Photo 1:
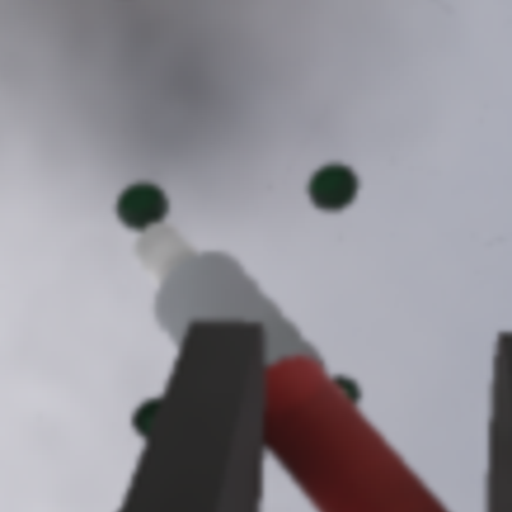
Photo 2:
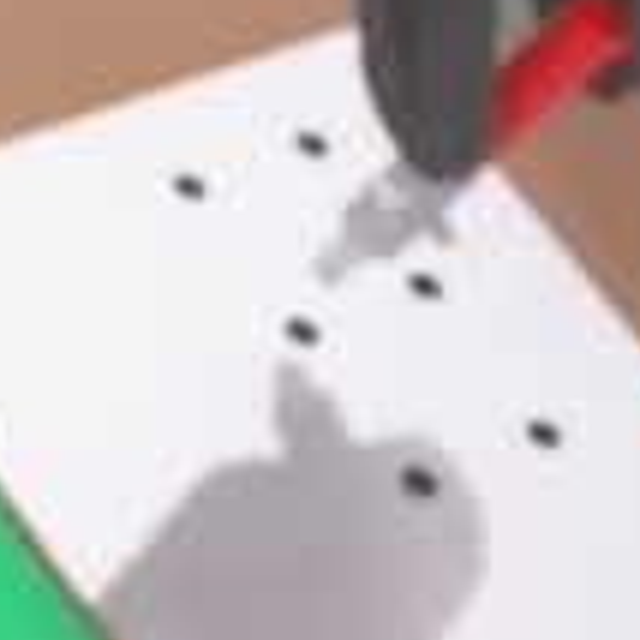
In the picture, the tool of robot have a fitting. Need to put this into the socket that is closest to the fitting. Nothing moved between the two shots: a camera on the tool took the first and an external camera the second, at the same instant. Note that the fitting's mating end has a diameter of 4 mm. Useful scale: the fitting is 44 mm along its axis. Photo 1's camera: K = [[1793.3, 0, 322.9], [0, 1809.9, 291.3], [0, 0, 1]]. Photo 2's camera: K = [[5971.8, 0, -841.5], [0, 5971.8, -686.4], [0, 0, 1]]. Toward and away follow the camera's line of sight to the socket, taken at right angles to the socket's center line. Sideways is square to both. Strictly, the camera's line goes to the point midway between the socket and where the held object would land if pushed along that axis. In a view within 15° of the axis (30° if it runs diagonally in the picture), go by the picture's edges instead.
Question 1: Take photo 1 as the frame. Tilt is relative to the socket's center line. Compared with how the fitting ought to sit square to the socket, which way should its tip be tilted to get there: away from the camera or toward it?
Away from the camera
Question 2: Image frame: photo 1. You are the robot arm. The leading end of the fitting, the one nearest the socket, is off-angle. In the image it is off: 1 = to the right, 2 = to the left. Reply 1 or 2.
2
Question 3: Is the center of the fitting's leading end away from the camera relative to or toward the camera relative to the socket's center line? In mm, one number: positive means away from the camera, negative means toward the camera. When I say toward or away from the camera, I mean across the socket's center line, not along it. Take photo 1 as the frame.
-0.5
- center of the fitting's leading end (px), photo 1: (156,243)
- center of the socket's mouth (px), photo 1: (142,207)
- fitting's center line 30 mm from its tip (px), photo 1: (352,476)
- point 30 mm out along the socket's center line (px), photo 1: (194,385)
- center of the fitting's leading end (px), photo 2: (323,273)
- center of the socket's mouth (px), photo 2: (302,331)
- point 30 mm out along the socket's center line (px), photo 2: (389,137)
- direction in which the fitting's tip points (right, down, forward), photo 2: [-0.49, 0.65, 0.58]
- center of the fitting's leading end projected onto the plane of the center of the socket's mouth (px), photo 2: (299,326)
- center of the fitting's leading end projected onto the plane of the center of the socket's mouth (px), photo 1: (143,200)
